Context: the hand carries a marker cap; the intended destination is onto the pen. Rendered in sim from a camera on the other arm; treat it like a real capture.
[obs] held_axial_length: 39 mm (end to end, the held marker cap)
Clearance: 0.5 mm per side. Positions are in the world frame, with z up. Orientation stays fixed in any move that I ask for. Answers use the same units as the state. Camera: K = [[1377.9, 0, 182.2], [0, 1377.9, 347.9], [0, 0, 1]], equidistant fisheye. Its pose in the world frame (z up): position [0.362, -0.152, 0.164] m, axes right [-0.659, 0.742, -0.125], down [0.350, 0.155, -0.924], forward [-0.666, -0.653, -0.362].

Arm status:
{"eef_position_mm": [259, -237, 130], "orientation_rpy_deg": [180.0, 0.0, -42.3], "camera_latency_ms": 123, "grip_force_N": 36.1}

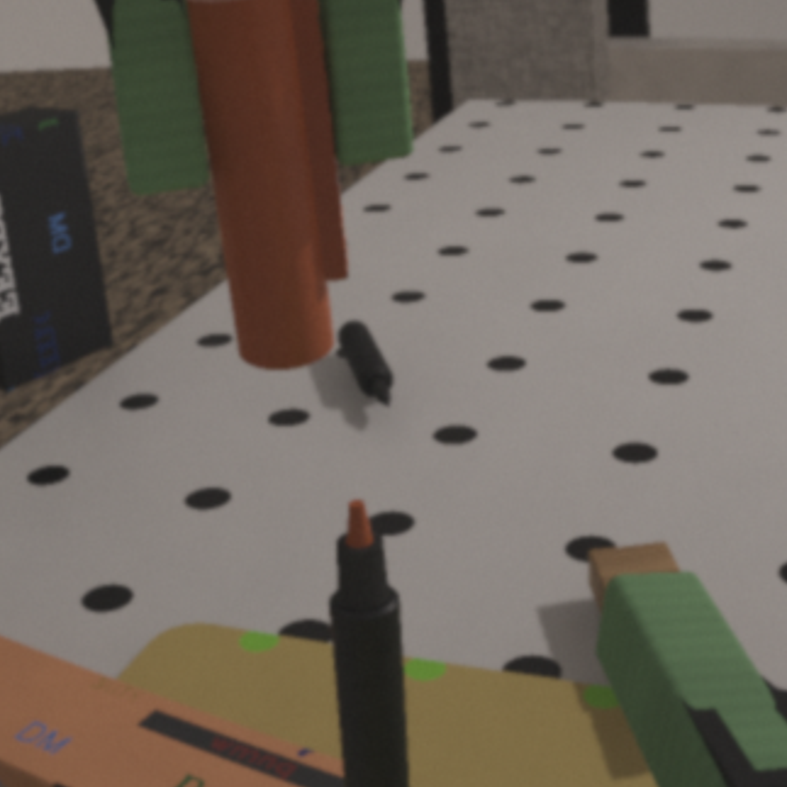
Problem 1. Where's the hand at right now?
[259, -237, 130]
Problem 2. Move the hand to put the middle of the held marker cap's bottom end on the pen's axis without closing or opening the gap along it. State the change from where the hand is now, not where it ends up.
[-6, 3, 0]
